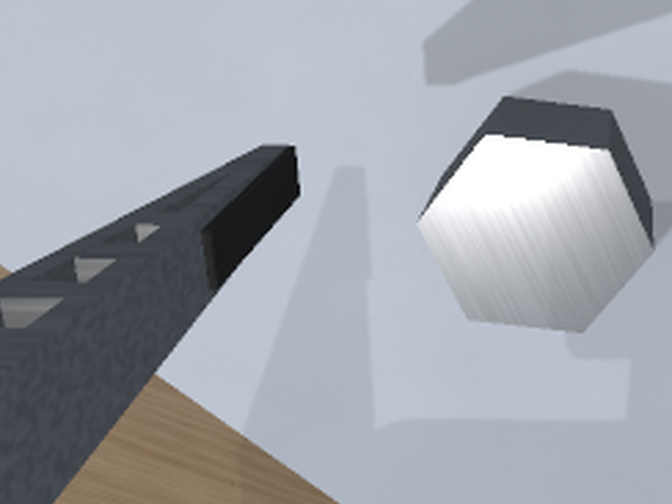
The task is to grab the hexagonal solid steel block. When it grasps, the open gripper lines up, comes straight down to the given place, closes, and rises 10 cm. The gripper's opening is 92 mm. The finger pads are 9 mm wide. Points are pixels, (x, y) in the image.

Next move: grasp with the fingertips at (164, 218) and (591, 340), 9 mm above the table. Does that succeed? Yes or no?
No
